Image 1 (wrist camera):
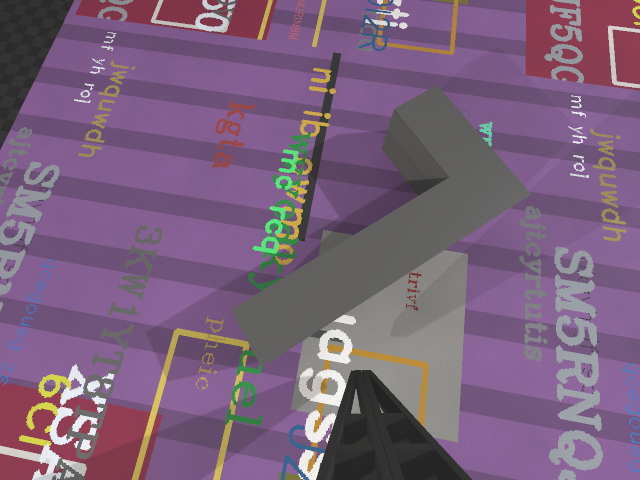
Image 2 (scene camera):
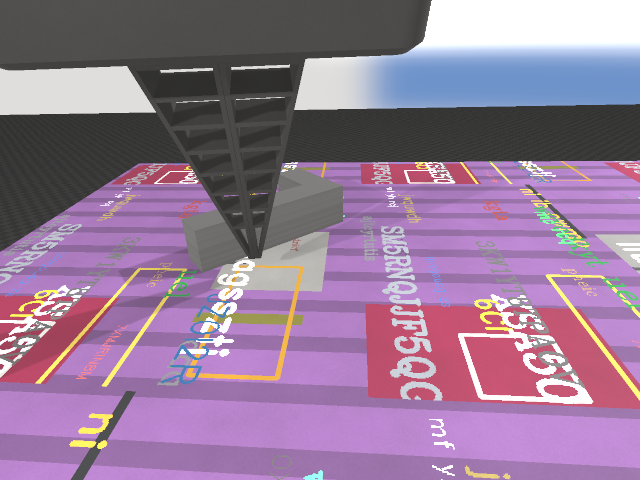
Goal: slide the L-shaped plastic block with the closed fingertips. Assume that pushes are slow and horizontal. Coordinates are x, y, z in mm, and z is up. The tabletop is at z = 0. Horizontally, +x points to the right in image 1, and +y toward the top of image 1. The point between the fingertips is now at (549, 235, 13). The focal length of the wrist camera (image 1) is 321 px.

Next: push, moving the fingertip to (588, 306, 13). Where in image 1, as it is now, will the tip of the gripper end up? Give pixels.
(446, 198)

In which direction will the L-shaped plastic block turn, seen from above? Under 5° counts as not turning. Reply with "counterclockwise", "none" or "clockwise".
counterclockwise
